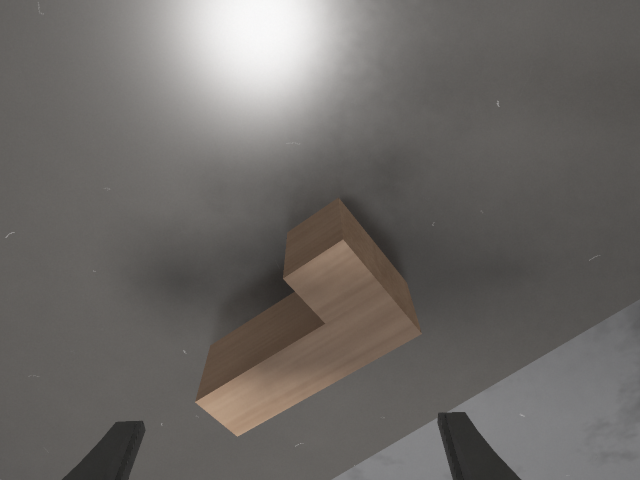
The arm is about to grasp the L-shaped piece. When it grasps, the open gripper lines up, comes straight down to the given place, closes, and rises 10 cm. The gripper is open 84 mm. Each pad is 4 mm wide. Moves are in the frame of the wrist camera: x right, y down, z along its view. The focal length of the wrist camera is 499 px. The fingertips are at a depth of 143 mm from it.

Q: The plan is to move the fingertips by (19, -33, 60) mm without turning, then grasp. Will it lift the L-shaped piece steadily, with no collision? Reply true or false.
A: true

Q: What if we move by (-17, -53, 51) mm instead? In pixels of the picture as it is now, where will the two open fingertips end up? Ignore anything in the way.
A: (145, 240) and (361, 234)

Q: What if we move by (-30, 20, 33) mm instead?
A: (92, 448) and (331, 441)
